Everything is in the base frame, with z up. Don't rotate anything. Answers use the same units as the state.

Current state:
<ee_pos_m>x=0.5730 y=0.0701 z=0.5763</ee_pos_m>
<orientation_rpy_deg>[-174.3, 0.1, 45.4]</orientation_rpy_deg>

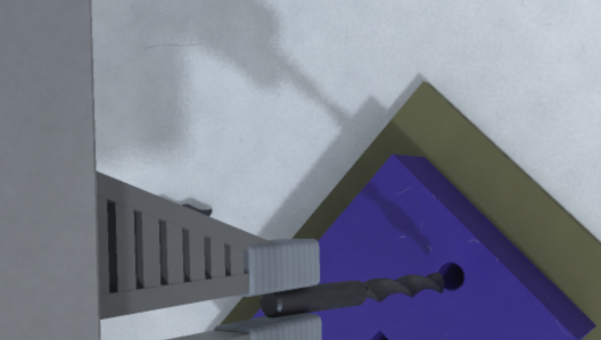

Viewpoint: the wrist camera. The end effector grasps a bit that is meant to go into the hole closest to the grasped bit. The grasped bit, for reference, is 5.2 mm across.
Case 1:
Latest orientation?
[-174.3, 0.1, 45.4]

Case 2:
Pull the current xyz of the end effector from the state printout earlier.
x=0.5730 y=0.0701 z=0.5763
